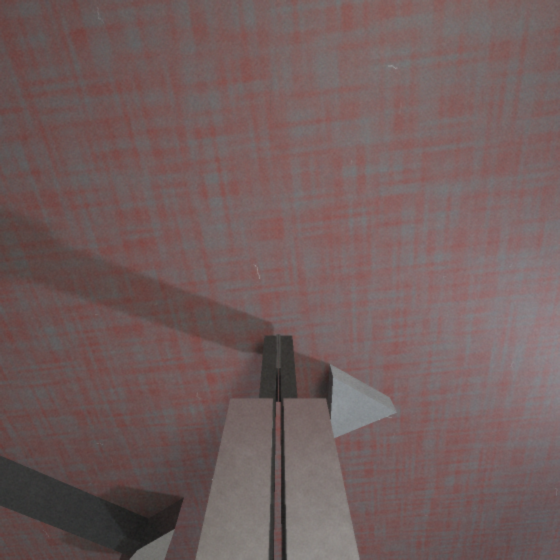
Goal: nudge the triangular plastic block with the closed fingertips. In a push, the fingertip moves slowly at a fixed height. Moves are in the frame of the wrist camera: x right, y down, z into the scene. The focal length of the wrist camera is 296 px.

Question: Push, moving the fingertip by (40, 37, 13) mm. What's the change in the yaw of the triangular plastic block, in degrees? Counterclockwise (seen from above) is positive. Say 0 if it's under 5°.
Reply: 0
